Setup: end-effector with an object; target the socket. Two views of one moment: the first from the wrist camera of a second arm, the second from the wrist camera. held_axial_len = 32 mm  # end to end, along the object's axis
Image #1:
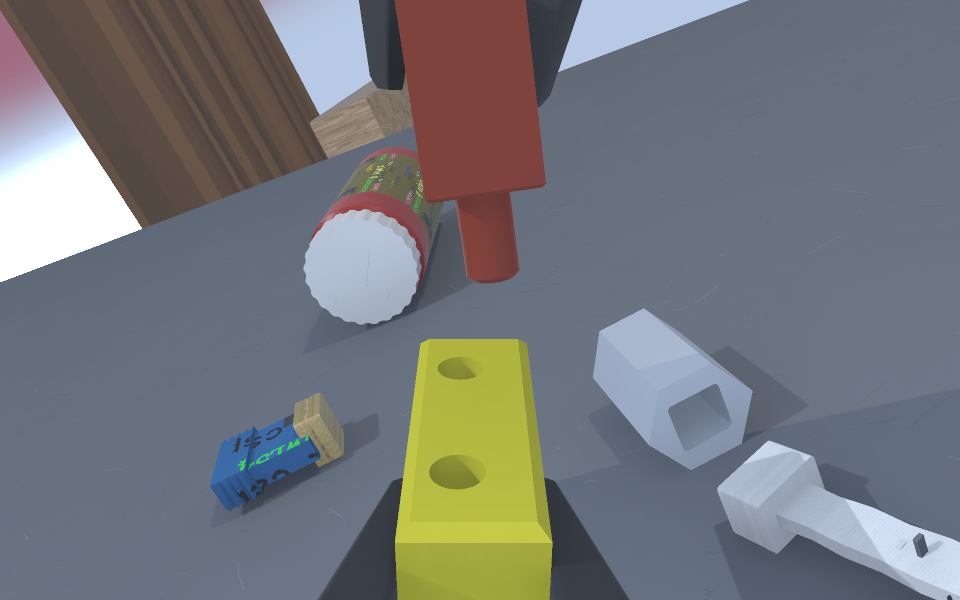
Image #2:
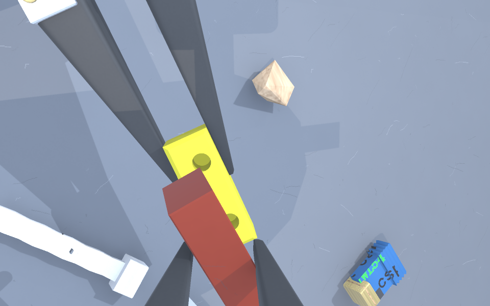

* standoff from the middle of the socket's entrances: 25.4 mm
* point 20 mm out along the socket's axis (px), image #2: [217, 208]
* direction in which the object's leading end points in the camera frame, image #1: [0.13, 0.95, 0.28]
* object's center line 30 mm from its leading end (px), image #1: [454, 16]
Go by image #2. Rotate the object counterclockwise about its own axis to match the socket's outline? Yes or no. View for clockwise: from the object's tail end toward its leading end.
no
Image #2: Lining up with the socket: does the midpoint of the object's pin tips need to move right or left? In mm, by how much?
right, 3.4 mm
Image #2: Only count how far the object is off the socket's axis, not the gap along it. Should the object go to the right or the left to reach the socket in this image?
The right
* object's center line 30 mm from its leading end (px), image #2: [227, 263]
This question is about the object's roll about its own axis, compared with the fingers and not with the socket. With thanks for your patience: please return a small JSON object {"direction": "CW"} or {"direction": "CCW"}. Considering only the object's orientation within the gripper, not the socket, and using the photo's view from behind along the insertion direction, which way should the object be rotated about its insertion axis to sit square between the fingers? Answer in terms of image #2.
{"direction": "CW"}
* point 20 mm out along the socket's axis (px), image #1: [458, 289]
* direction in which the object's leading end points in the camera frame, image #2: [-0.26, -0.25, 0.93]
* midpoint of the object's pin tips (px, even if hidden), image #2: [207, 219]
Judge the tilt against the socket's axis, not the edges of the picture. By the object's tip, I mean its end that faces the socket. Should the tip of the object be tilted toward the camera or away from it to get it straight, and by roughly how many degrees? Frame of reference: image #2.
Away from the camera, 4°
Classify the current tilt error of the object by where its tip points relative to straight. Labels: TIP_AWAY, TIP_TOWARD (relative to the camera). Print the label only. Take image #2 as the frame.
TIP_TOWARD
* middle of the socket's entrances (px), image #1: [459, 414]
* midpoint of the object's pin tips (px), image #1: [486, 251]
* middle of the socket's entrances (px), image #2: [216, 192]
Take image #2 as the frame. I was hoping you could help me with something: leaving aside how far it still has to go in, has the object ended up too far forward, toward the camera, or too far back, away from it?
back
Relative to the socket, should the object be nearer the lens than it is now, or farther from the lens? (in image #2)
Nearer
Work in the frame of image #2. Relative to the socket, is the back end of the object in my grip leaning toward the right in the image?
Yes
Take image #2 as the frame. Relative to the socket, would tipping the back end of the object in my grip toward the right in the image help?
No
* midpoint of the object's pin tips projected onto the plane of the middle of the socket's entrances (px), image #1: [485, 412]
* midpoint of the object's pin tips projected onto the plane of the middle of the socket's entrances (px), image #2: [207, 197]
